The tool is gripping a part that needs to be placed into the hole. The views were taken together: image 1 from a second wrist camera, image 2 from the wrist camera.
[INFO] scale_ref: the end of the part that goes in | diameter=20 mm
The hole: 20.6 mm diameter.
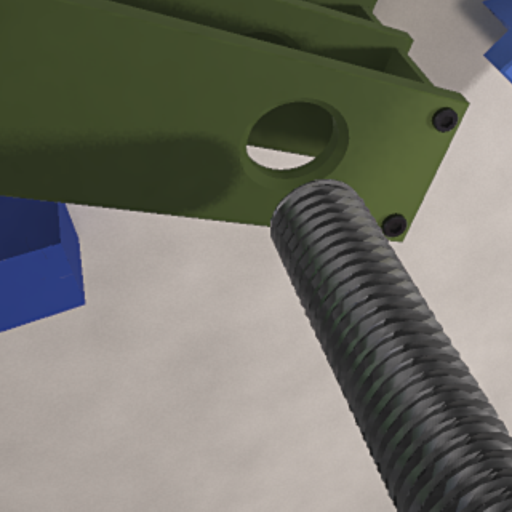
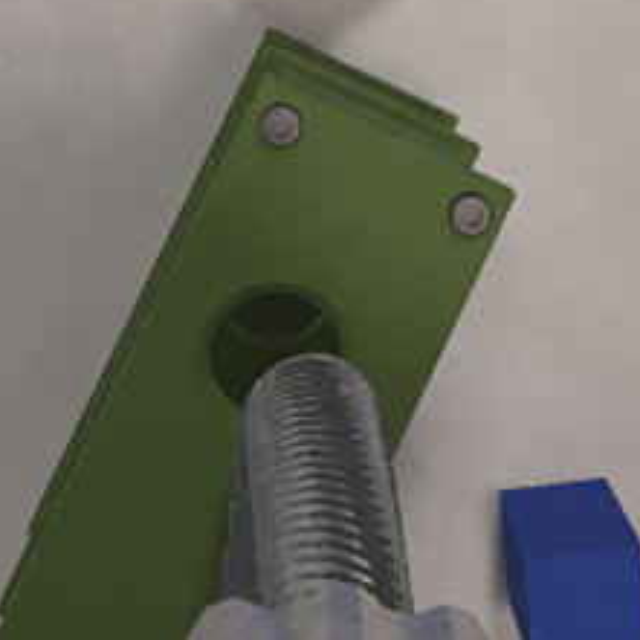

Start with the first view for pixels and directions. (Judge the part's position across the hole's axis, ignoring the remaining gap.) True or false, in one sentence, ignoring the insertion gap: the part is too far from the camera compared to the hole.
True, it is too far from the camera.

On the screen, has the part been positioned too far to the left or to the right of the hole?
It has been positioned too far to the left.

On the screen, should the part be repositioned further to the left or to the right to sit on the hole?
It should be repositioned further to the right.

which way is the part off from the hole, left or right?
left

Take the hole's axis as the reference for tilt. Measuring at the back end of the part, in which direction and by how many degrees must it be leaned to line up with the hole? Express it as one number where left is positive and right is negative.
+1.6°

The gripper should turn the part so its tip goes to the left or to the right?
So the tip goes to the right.

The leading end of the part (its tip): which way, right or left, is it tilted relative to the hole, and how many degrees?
Left, 1.6°
